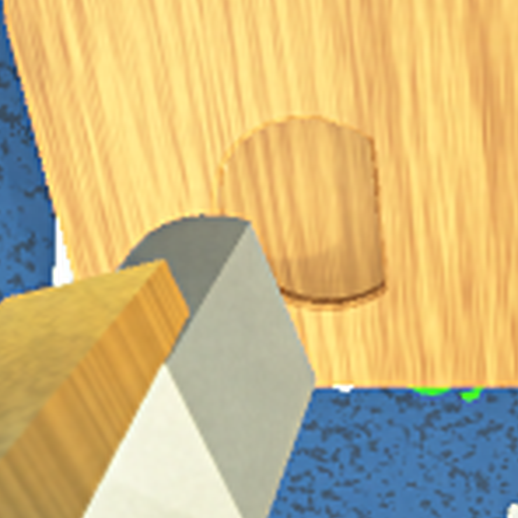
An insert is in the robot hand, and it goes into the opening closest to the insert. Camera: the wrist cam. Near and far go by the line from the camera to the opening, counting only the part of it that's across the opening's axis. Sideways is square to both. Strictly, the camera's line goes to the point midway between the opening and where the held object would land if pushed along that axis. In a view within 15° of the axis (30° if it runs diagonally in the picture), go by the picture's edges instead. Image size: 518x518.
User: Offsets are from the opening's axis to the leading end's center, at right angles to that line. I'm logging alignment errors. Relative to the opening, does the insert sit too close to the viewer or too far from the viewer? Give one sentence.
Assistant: It sits too close to the viewer.
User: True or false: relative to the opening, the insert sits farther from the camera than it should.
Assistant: False
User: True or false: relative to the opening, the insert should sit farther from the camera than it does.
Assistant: True
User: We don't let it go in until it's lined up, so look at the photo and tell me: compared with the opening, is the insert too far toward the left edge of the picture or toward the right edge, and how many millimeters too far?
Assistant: Toward the left edge, 5 mm
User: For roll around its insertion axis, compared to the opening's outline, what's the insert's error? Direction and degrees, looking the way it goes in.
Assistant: Counterclockwise 14°
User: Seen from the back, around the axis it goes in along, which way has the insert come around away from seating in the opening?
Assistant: Counterclockwise
